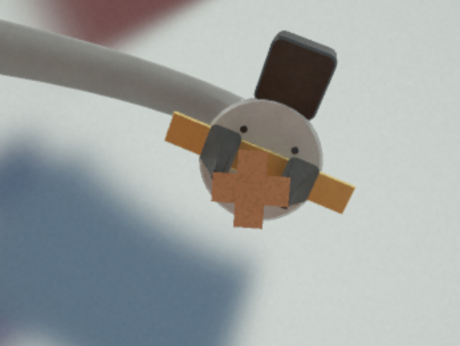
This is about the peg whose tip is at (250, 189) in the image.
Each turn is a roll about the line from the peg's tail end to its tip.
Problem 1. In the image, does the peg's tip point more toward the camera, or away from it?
toward

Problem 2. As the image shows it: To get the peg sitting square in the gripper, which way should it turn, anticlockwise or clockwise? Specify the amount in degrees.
18° clockwise

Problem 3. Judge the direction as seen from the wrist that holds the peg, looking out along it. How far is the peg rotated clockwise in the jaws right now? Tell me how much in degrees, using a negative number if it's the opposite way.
18

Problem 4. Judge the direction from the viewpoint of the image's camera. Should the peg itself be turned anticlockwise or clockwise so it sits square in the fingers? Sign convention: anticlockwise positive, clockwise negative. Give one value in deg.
-18
